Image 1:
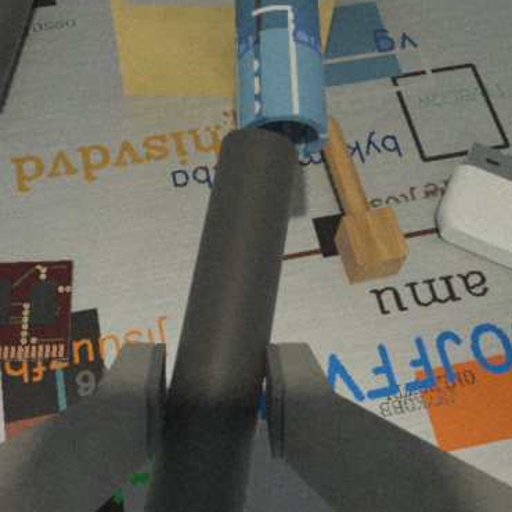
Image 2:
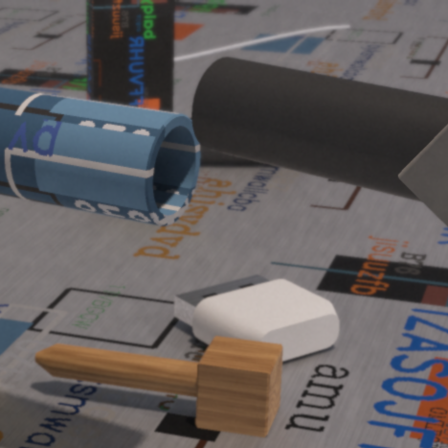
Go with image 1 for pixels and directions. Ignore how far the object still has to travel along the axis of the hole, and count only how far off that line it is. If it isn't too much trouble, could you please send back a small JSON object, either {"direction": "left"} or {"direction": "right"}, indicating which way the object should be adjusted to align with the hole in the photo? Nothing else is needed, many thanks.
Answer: {"direction": "right"}
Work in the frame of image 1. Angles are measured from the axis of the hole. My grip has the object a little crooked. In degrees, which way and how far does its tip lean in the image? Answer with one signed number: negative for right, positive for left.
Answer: -10°
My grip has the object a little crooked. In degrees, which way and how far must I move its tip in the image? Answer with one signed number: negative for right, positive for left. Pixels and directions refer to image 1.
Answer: 10°
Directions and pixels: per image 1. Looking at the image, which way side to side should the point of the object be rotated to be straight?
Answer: Left
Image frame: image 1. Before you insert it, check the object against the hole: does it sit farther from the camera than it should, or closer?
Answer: Closer
